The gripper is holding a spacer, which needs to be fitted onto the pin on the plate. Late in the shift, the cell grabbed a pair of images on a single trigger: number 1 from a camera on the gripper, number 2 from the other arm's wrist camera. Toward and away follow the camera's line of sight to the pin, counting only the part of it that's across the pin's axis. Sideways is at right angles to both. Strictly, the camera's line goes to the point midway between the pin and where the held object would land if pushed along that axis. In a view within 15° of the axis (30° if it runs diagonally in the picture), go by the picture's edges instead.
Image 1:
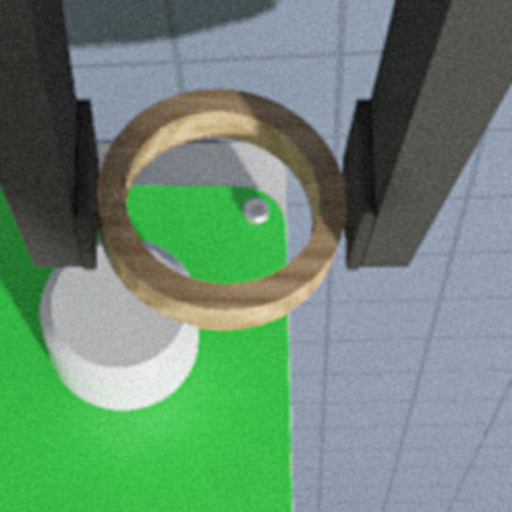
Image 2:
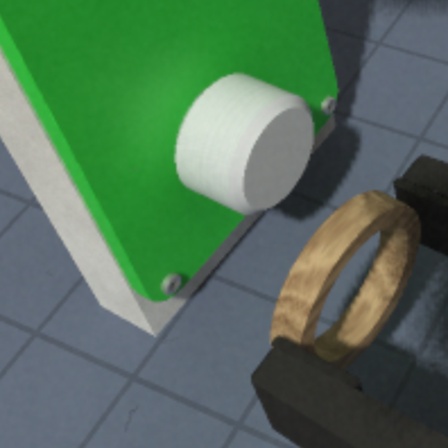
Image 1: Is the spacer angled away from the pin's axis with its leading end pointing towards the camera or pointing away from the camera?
towards
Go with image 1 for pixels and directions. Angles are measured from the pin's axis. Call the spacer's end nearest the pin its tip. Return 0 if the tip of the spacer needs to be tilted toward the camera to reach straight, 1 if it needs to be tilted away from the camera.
1
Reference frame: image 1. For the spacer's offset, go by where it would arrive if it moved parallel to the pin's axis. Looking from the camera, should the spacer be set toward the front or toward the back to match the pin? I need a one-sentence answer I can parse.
It should be set toward the front.
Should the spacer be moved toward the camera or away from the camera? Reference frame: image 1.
toward the camera
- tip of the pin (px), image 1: (118, 304)
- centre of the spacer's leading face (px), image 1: (218, 219)
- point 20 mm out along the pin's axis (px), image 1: (111, 253)
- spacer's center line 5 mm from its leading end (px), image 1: (221, 202)
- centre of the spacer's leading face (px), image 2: (335, 275)
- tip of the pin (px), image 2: (280, 158)
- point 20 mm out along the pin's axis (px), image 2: (361, 194)
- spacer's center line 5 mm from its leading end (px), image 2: (356, 288)
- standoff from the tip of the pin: 24 mm
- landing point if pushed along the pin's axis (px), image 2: (233, 225)
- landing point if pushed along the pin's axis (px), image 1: (215, 285)
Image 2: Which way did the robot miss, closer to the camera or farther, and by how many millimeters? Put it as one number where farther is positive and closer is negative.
-4 mm
